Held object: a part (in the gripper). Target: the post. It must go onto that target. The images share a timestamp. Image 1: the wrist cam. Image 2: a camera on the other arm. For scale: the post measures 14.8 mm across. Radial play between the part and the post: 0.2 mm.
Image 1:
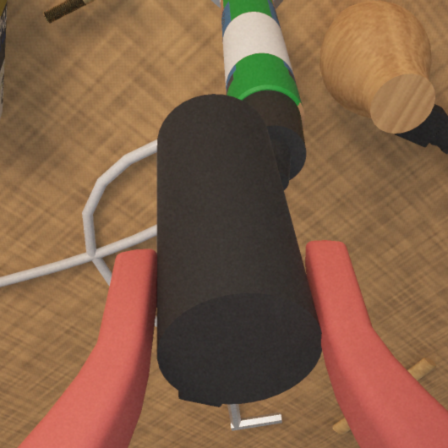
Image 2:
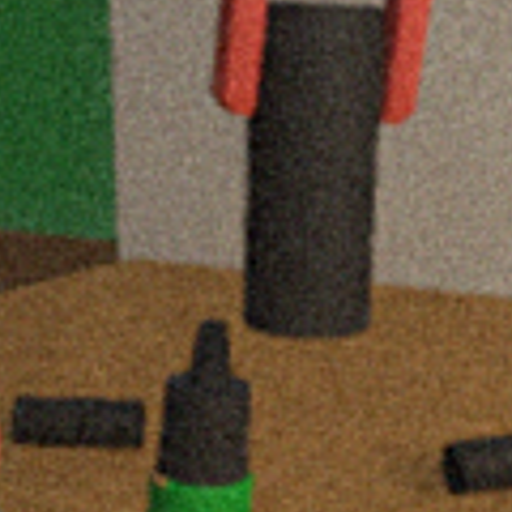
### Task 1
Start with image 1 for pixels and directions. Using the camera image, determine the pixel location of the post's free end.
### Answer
(276, 182)
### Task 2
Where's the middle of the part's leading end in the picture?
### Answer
(213, 145)
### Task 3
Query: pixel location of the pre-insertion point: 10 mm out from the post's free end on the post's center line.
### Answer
(282, 213)
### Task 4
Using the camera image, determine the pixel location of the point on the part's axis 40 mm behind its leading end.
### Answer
(235, 313)
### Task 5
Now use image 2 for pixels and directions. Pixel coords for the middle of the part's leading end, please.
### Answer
(306, 324)
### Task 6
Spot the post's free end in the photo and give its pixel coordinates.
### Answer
(213, 322)
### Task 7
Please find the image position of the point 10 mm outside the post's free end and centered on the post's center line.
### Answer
(219, 258)
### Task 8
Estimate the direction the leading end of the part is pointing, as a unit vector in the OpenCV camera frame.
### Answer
[-0.05, 0.96, 0.28]
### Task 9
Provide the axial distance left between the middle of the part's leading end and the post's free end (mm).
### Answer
2.4 mm
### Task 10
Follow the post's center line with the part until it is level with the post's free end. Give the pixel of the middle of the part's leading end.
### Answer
(304, 340)
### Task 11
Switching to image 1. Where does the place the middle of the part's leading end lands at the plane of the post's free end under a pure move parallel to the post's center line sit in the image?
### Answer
(213, 138)
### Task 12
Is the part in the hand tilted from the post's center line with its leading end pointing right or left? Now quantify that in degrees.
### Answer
left, 3 degrees
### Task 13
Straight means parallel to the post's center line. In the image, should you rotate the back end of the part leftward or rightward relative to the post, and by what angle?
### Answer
Leftward, 3°
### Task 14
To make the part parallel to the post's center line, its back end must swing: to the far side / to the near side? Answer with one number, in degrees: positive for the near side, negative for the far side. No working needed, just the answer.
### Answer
2
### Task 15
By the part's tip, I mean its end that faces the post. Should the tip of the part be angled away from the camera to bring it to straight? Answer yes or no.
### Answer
yes
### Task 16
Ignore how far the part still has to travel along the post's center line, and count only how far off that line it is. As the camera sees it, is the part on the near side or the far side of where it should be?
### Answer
the near side
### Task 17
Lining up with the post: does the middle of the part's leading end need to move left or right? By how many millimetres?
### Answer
right, 10.4 mm
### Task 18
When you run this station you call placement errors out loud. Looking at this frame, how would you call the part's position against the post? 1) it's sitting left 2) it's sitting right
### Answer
1
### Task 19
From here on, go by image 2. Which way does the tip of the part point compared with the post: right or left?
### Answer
Right
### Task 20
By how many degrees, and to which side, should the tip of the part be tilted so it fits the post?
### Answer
4° to the left
